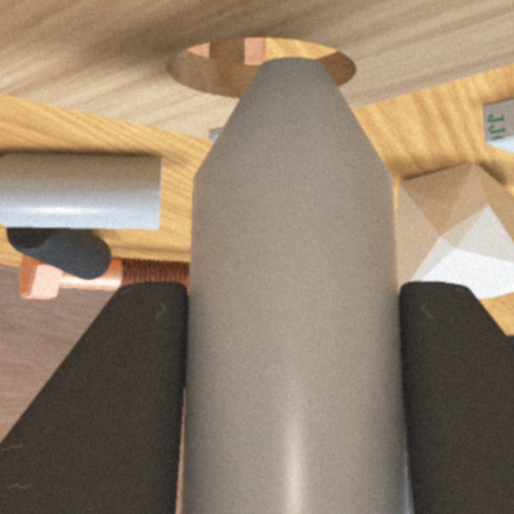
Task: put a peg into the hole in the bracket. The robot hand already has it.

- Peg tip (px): [292, 67]
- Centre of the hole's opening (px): [261, 71]
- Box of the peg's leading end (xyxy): [259, 56, 325, 78]
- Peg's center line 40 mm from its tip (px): [294, 479]
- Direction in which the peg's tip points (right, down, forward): [0.00, -0.93, 0.37]
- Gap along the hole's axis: 0.000 m
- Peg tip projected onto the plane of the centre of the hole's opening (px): [292, 66]
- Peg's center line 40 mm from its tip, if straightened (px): [294, 479]
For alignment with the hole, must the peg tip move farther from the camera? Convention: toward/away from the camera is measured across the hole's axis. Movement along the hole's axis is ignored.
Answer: Yes
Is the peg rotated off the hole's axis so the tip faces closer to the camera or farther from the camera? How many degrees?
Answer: 0 degrees
